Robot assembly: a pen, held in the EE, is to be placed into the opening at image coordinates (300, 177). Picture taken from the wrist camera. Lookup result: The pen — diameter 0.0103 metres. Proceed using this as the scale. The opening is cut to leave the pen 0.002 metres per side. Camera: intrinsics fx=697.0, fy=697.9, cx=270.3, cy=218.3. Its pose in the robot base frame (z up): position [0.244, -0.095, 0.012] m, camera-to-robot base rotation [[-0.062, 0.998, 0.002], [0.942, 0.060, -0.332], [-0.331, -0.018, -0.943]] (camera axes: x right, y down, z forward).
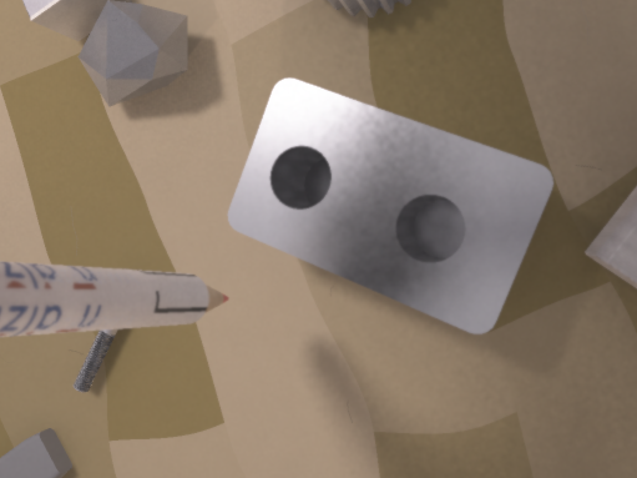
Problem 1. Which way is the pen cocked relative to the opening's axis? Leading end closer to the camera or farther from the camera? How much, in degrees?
closer, 4.0 deg
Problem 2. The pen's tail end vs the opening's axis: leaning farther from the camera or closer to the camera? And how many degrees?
farther, 4.0 deg
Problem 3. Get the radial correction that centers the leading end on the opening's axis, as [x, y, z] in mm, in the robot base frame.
[-28.4, 15.4, 0.0]
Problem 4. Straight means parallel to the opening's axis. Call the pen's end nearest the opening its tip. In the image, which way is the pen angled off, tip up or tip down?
Tip down
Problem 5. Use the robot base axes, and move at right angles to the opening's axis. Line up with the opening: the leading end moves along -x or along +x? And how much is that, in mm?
-x, 28.4 mm
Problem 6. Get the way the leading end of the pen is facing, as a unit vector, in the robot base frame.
[0.08, 0.08, -0.99]
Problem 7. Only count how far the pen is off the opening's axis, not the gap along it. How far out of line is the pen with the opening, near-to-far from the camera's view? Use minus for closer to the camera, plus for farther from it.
+18.0 mm
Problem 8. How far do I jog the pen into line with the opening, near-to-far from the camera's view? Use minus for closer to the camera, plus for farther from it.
-18.0 mm
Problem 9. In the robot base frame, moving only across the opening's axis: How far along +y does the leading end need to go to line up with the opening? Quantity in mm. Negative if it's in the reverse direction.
15.4
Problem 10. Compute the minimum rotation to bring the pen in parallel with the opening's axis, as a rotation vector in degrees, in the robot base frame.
[-4, 5, 0]
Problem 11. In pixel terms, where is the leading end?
(226, 298)
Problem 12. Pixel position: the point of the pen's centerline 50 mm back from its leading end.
(87, 298)
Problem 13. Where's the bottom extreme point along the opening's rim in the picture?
(301, 209)
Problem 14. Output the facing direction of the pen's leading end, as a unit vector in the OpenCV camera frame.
[0.40, 0.10, 0.91]
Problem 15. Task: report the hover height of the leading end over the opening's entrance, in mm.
1.1 mm
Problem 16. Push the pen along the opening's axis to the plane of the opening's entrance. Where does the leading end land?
(228, 298)
